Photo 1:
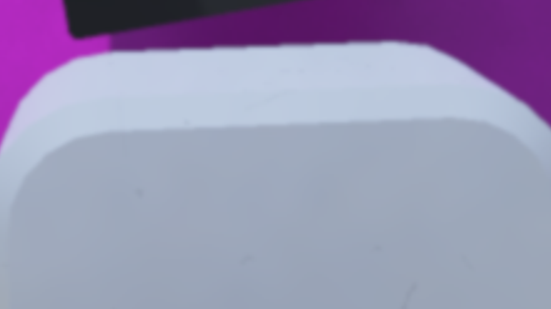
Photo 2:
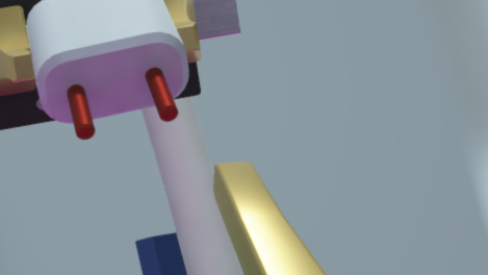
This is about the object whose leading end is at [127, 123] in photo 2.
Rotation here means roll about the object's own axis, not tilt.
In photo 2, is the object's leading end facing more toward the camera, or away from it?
Toward
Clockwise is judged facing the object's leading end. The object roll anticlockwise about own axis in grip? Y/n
Yes
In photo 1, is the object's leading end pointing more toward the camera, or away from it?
Away
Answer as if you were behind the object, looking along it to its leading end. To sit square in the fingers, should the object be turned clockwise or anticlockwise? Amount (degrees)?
Anticlockwise, 3 degrees
